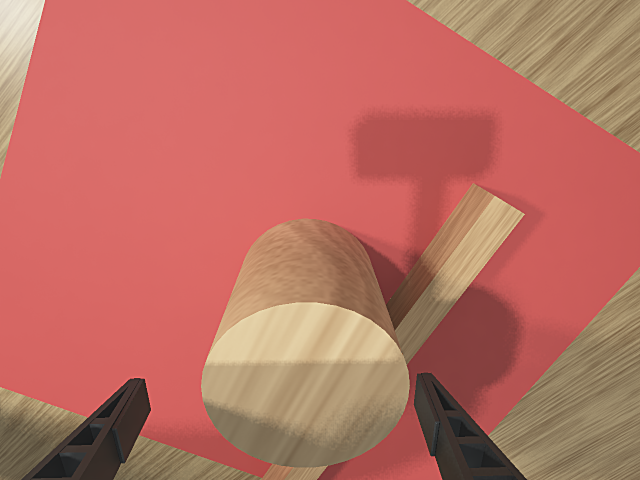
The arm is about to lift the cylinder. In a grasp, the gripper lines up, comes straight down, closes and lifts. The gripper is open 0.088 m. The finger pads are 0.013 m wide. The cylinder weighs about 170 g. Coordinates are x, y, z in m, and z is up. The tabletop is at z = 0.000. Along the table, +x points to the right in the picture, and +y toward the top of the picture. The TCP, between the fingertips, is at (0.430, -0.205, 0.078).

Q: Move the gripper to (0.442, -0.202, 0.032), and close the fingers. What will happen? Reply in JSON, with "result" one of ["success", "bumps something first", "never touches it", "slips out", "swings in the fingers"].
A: {"result": "success"}
